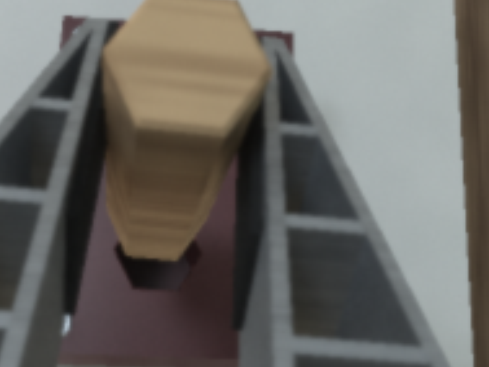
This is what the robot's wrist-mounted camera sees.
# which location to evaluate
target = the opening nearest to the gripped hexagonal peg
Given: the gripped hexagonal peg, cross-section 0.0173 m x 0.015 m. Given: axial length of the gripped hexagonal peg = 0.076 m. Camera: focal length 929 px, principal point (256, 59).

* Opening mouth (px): (158, 250)
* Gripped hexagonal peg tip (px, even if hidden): (156, 215)
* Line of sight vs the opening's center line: 10 degrees
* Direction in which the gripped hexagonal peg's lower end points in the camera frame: [-0.14, 0.36, 0.92]
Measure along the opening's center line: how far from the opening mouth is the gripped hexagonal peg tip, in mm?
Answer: Can't tell exactly from nearly end-on: roughly 27 to 48 mm. A side view would help.
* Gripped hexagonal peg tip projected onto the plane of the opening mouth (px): (153, 246)
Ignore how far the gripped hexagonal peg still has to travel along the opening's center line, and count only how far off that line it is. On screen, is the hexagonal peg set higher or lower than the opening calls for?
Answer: higher
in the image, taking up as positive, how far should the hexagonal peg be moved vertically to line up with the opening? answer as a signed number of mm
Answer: -1 mm
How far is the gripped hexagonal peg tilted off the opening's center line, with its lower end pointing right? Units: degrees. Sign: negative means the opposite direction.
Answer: -1
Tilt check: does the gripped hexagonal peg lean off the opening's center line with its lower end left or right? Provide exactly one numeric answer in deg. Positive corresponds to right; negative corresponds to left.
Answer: -1
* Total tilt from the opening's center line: 1 degree
